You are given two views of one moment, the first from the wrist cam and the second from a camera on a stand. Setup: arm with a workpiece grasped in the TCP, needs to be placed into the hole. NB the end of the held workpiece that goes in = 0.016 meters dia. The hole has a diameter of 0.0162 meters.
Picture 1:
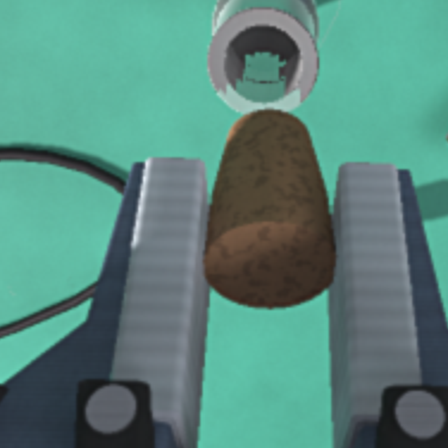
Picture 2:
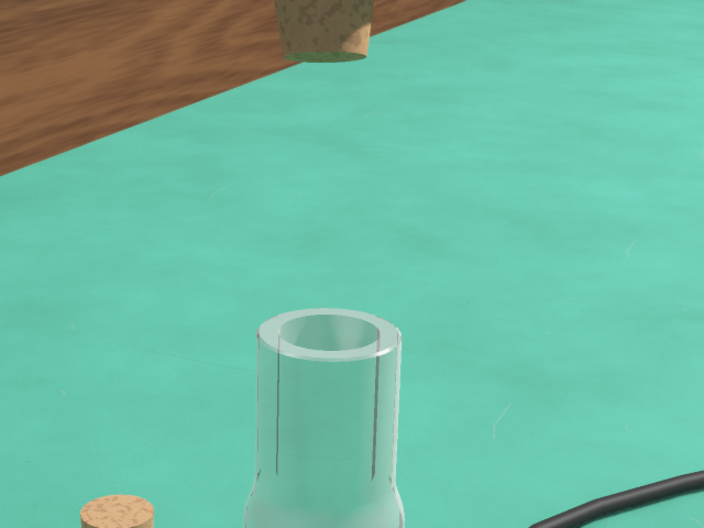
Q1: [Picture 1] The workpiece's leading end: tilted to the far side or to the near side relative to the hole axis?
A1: near side

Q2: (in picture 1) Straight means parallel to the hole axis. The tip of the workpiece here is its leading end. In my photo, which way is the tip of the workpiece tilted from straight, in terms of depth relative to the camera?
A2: Toward the camera

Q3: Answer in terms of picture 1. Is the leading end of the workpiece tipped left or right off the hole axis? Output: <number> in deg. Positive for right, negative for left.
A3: -2

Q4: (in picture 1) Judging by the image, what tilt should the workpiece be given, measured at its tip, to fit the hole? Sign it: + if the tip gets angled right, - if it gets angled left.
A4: 2°
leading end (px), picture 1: [269, 142]
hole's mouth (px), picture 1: [263, 65]
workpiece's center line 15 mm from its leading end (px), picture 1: [269, 214]
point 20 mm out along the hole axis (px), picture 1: [260, 95]
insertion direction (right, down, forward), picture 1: [-0.01, -0.49, 0.87]
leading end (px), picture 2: [324, 57]
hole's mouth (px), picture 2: [329, 332]
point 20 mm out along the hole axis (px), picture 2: [332, 211]
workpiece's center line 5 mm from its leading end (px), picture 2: [324, 23]
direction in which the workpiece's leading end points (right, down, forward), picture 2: [0.01, 1.00, 0.01]
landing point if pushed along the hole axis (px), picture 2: [318, 333]
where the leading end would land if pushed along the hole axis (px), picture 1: [271, 63]
